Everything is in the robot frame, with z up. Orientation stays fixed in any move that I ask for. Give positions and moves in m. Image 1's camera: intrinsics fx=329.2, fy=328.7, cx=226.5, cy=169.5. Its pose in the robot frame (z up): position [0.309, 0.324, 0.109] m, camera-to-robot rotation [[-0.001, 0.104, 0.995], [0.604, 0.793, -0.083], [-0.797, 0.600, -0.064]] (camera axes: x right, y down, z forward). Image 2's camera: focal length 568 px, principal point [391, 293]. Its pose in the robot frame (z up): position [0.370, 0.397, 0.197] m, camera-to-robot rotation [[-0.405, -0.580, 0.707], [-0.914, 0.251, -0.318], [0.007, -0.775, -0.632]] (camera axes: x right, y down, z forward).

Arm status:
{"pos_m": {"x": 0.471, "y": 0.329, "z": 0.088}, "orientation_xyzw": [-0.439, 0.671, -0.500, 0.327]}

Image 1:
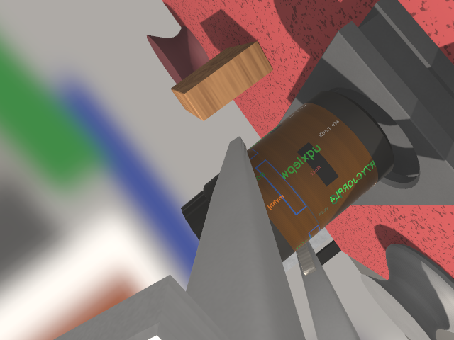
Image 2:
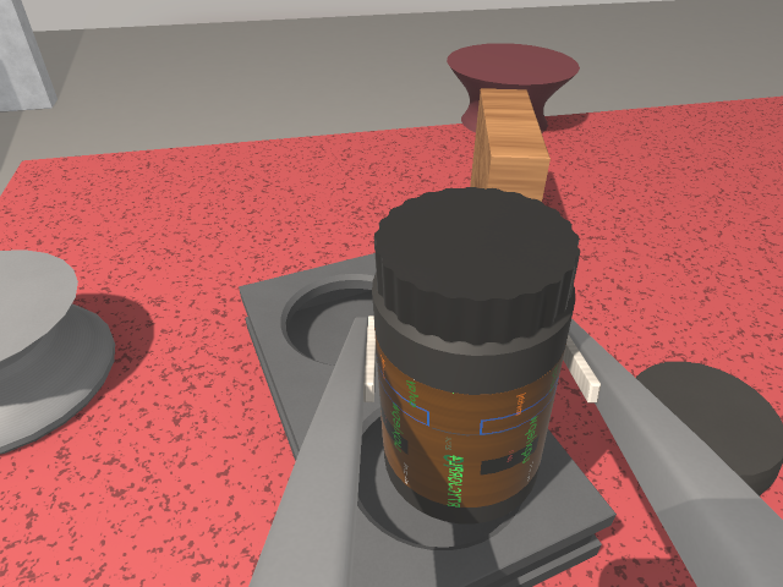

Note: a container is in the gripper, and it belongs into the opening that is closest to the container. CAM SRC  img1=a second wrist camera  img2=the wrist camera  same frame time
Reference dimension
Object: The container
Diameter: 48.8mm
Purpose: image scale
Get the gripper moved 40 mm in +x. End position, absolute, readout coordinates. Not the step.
{"x": 0.511, "y": 0.329, "z": 0.088}
